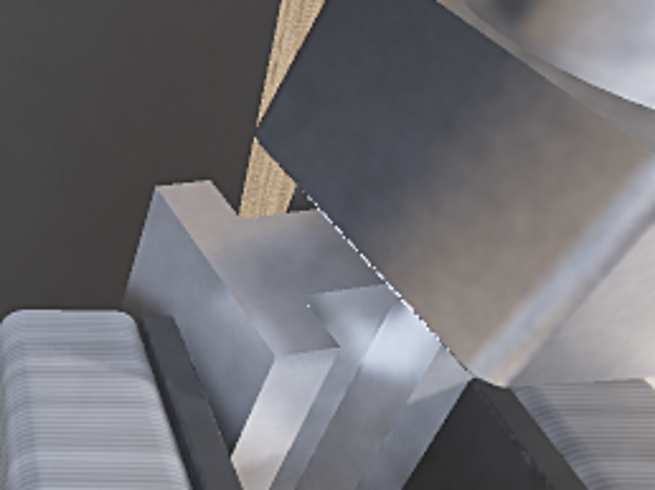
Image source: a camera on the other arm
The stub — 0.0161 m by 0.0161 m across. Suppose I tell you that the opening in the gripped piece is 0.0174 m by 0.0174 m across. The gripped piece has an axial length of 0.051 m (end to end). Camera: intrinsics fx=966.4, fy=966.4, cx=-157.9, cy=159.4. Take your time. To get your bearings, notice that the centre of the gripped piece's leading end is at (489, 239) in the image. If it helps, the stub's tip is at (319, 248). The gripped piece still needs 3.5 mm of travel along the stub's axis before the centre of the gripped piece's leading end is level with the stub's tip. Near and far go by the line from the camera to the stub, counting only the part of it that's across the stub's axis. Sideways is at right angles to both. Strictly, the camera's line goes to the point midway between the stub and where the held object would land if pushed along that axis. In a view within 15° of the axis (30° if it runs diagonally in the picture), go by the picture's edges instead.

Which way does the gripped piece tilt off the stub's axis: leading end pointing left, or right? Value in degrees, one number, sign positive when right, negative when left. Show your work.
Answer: Leading end at (489, 239)
10 mm back along its center line: (591, 109)
If it were straight, that would be at (566, 109)
The difference has a component of 23.9 px right
At about 21.32 px/mm, that's 23.9 / 21.32 = 1.1 mm
Its rear end leans asin(1.1 / 10) = 6° that way, so its leading end points left
Answer: -6
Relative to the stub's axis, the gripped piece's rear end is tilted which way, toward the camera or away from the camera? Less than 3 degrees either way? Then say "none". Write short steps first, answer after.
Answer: Leading end at (489, 239)
10 mm back along its center line: (591, 109)
If it were straight, that would be at (566, 109)
The difference has a component of 10.2 px away from the camera
At about 8.16 px/mm, that's 10.2 / 8.16 = 1.2 mm
Its rear end leans asin(1.2 / 10) = 7° that way, so its leading end points toward the camera
Answer: away
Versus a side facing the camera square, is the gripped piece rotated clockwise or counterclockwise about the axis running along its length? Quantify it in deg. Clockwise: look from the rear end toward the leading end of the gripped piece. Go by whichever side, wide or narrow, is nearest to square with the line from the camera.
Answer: 31 degrees clockwise
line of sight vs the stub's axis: 53 degrees
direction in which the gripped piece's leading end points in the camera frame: [-0.19, 0.79, 0.58]
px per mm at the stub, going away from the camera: 9.2
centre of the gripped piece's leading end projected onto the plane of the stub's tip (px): (466, 279)
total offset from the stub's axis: 8.9 mm
